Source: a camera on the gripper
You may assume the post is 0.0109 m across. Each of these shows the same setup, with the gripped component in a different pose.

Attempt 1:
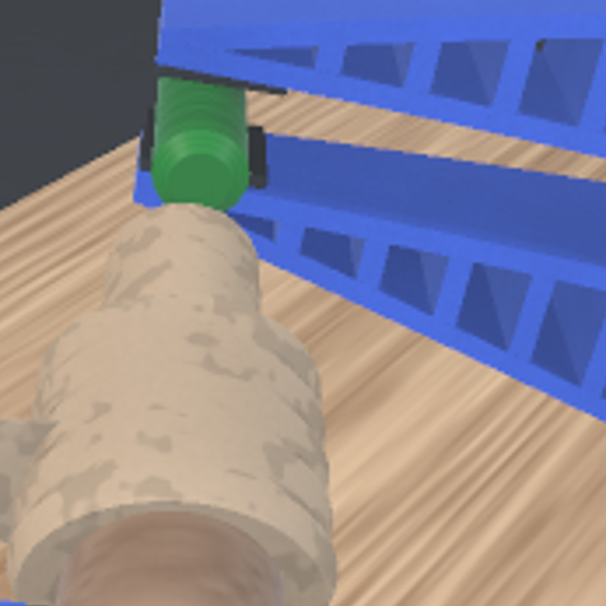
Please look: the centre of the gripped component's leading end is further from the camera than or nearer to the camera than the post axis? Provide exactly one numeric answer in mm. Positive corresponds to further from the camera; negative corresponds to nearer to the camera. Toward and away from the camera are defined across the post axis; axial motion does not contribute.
-0.4
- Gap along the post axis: 20.3 mm

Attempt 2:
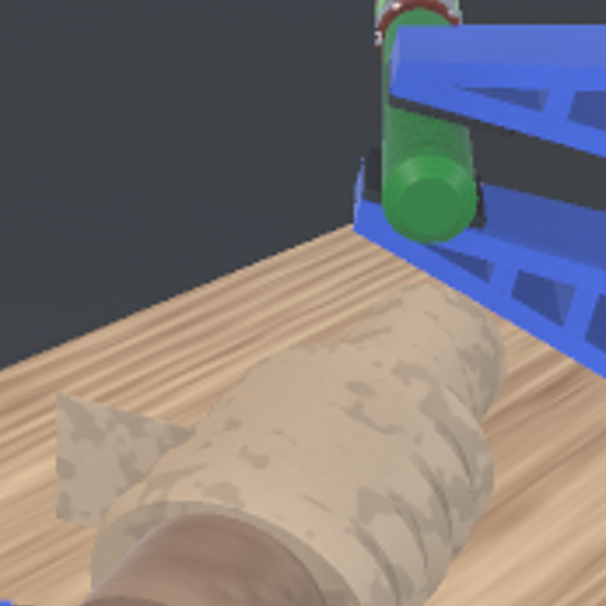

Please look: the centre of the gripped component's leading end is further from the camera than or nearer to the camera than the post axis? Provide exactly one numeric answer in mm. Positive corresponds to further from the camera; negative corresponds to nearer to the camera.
4.7
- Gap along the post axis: 26.8 mm
